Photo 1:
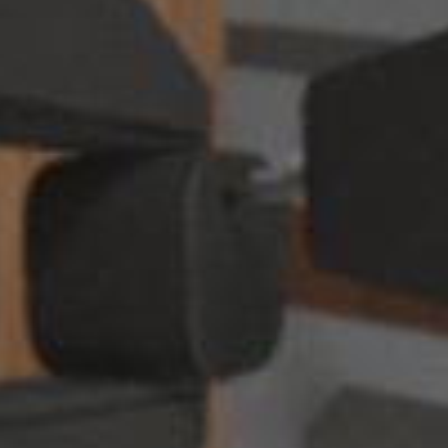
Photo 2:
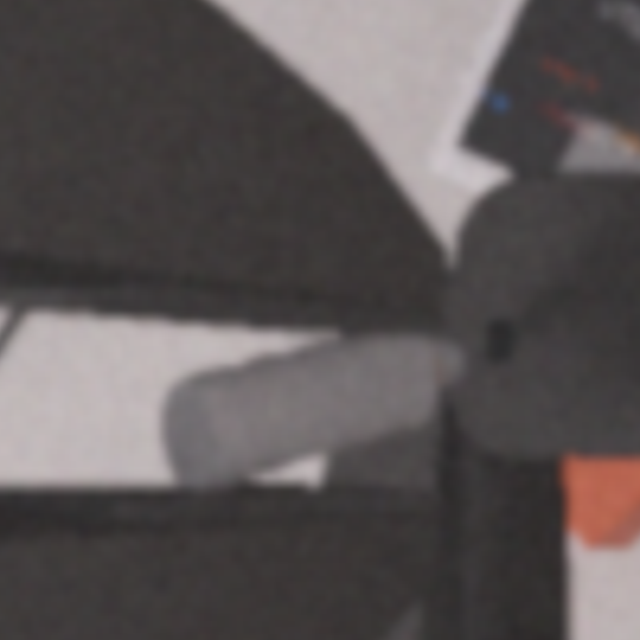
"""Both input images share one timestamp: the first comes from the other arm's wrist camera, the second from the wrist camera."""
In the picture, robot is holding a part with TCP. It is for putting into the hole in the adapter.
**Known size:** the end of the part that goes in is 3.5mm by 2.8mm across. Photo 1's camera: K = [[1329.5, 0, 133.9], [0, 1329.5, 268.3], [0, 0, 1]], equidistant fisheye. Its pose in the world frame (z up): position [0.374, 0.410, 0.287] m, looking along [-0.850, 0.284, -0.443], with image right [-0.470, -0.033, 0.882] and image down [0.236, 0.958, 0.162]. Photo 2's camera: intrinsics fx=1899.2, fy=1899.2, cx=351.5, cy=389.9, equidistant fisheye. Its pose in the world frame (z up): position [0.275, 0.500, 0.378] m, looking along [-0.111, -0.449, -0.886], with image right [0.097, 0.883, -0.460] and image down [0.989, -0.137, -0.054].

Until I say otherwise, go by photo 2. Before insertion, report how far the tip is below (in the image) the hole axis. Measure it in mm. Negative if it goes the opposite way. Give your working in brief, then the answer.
Tip at (448, 361), hole at (496, 341)
Gap along the axis ≈ 4.1 mm
Pushed straight in, it lands at (476, 363)
Its miss has a component of 23.9 px toward the bottom of the picture
Scale that way ≈ 12.19 px/mm
Offset = 23.9 / 12.19 = 2.0 mm
=> +2.0
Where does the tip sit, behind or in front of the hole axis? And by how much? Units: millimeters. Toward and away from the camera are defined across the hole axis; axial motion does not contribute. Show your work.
Photo 2: tip at (448, 361), hole at (496, 341)
Photo 1: tip at (261, 182), hole at (231, 202)
Let g be the gap along the axis, d the offset away from photo 2's camera, and s the offset downward in photo 2
s ≈ 2.0 mm
In photo 2 it looks 3.7 mm out along the axis: 0.54 g + 0.84 d - 0.01 s = 3.7
In photo 1 it looks 3.0 mm out along the axis: 0.91 g + 0.02 d - 0.42 s = 3.0
Solving: g = 4.2 mm, d = 1.7 mm
=> Behind, 1.7 mm
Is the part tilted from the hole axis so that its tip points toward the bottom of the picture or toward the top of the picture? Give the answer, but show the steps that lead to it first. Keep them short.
Tip at (448, 361)
30 mm back along its center line: (198, 433)
If it were straight, that would be at (200, 343)
The difference has a component of 90.9 px toward the bottom of the picture
At about 14.67 px/mm, that's 90.9 / 14.67 = 6.2 mm
Its back end leans asin(6.2 / 30) = 12° that way, so its tip points toward the top of the picture
=> Up
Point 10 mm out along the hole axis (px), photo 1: (324, 200)
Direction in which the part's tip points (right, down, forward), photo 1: [-0.76, 0.00, 0.65]
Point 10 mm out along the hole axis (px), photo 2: (427, 335)
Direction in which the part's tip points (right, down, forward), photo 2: [0.61, -0.18, 0.77]
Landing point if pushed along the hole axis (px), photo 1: (223, 183)
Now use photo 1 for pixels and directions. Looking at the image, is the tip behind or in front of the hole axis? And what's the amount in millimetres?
In front, 1.9 mm
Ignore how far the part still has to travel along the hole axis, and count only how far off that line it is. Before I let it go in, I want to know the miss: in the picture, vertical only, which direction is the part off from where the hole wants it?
Up
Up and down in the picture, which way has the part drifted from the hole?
Up
